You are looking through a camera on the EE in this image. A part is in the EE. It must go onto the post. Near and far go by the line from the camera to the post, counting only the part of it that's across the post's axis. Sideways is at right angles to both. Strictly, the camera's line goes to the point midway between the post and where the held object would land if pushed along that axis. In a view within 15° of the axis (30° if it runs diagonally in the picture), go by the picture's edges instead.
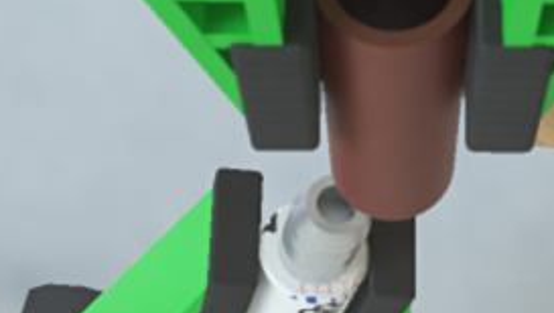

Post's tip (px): x=336, y=204
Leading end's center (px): x=392, y=163
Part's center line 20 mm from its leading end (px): x=392, y=86
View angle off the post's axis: 23°
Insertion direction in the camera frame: [-0.21, 0.41, 0.89]
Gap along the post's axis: 21.5 mm
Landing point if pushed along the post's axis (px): x=357, y=227
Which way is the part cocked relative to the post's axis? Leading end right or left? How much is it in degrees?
11° right
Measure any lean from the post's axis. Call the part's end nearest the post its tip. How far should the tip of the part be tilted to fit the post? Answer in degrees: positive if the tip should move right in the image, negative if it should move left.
-11°
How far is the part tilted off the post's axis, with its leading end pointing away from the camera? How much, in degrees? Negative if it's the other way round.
5
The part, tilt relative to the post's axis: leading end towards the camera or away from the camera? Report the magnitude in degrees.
5° away
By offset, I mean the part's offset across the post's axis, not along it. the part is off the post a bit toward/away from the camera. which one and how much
toward, 1.5 mm
